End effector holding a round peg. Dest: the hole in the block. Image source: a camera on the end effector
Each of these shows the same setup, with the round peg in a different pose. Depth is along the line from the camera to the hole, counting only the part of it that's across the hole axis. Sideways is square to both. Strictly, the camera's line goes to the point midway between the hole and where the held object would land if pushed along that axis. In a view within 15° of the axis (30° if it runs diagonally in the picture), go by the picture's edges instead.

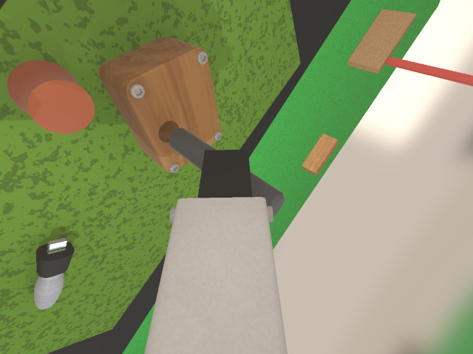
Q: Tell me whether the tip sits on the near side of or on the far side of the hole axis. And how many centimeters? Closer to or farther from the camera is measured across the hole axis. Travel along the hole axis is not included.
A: 0.0 cm
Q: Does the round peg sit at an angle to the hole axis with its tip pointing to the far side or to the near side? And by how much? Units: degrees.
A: 0°
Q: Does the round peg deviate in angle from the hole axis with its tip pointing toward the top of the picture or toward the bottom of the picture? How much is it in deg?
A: 0°
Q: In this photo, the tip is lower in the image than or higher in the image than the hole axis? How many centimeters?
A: 0.0 cm

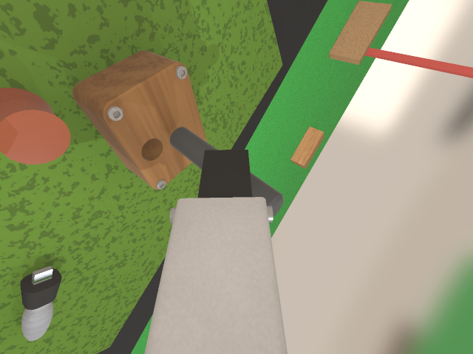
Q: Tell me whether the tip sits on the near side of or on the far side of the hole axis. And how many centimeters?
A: 0.4 cm to the far side
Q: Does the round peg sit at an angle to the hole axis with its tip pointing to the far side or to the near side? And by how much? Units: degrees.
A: 3° to the far side
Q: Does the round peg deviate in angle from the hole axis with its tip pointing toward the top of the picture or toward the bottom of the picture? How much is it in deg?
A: 5° up
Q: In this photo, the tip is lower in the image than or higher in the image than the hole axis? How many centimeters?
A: 1.5 cm higher

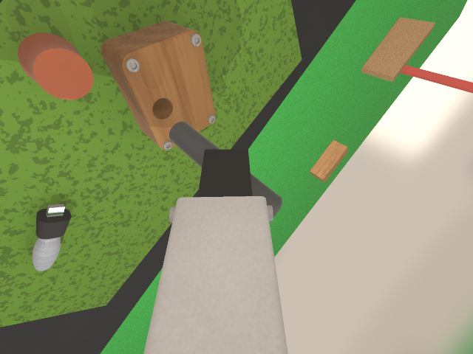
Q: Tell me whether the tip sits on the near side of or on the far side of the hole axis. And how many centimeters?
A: 0.3 cm to the near side
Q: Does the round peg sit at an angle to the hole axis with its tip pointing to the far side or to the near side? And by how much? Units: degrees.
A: 5° to the near side
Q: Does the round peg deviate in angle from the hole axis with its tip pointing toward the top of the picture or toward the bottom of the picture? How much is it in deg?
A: 1° up
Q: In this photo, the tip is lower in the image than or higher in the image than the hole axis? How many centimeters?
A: 0.5 cm lower

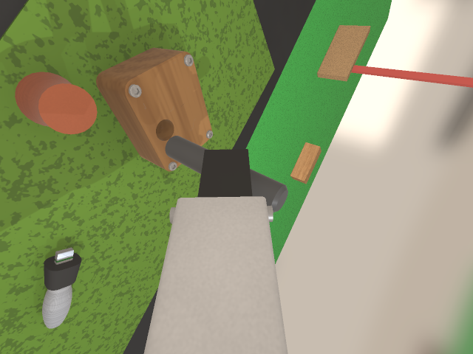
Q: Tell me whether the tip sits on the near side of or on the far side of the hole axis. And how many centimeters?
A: 0.7 cm to the near side
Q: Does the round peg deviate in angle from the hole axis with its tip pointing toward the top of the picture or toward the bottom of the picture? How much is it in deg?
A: 2° up
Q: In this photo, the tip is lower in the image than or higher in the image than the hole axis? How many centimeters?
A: 0.7 cm lower

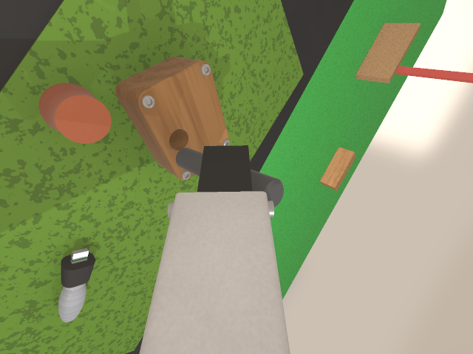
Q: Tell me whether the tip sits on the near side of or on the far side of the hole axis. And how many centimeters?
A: 0.3 cm to the far side
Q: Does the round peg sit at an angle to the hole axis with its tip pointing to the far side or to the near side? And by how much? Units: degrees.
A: 8° to the far side
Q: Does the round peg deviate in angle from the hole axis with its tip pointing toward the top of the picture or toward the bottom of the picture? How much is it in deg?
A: 5° down
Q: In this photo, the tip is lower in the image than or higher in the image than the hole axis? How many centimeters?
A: 0.8 cm lower

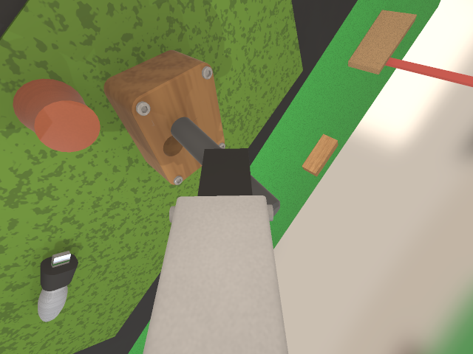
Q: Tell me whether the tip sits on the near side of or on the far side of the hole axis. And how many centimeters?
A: 0.7 cm to the near side
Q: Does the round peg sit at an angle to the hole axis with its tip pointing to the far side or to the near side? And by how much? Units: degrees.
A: 4° to the near side
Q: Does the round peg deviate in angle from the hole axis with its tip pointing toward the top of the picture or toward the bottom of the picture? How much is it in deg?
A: 8° up
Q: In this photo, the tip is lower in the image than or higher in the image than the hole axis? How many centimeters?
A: 1.2 cm higher

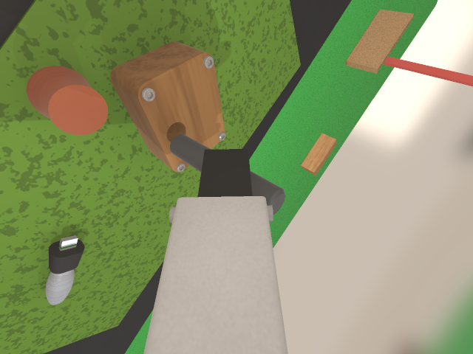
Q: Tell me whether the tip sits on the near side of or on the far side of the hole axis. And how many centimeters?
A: 0.3 cm to the near side
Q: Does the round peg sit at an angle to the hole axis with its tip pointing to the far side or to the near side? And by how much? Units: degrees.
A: 4° to the far side
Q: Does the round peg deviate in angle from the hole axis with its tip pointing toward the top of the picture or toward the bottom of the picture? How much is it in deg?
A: 3° down
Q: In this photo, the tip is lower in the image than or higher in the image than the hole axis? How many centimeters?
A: 0.5 cm lower

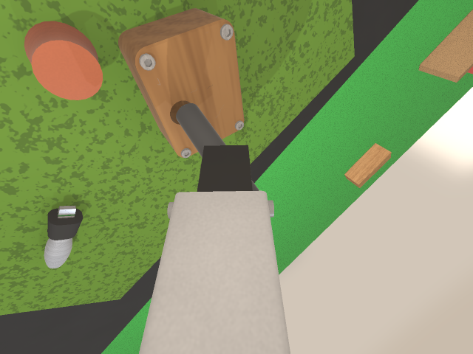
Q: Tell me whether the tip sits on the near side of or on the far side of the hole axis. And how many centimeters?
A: 0.1 cm to the near side
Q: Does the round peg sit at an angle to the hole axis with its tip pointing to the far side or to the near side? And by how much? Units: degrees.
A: 15° to the near side
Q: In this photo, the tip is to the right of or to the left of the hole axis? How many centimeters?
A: 0.2 cm right
